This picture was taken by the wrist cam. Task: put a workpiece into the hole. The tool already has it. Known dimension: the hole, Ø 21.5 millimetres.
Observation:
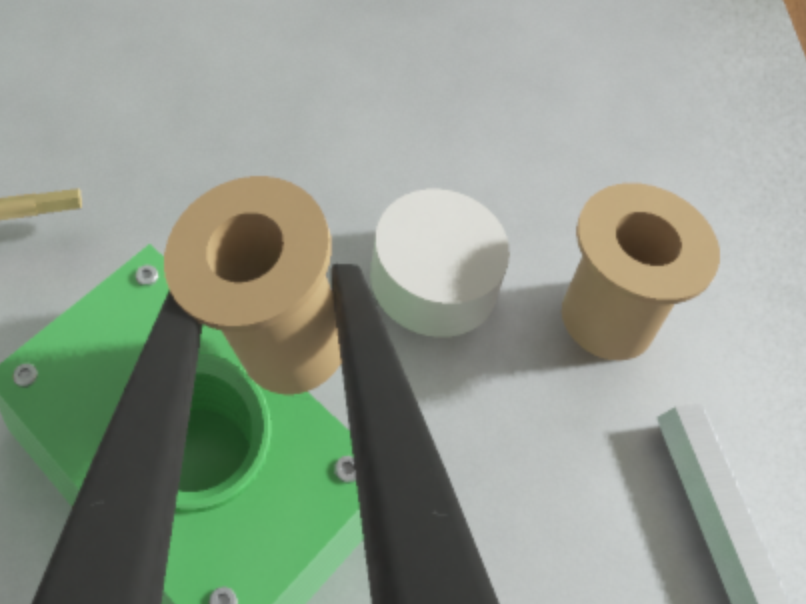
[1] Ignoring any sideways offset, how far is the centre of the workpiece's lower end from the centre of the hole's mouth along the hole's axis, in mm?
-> 10.4 mm
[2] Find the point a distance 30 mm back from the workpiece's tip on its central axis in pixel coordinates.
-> (247, 252)
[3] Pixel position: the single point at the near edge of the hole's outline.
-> (191, 487)
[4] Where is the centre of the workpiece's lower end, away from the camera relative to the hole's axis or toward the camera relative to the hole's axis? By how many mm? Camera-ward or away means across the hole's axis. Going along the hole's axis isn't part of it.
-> away, 10.0 mm
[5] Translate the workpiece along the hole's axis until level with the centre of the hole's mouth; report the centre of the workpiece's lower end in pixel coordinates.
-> (291, 368)
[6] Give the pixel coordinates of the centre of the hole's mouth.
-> (191, 425)
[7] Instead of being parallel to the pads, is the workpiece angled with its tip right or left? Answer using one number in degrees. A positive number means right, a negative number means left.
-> 15
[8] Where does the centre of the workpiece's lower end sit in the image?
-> (292, 341)
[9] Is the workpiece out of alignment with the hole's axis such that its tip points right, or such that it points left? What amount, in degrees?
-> right, 15 degrees
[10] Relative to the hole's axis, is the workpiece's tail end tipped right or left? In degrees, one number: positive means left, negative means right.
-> 15
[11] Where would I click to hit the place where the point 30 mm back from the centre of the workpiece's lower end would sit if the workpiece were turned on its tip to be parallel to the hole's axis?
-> (297, 248)
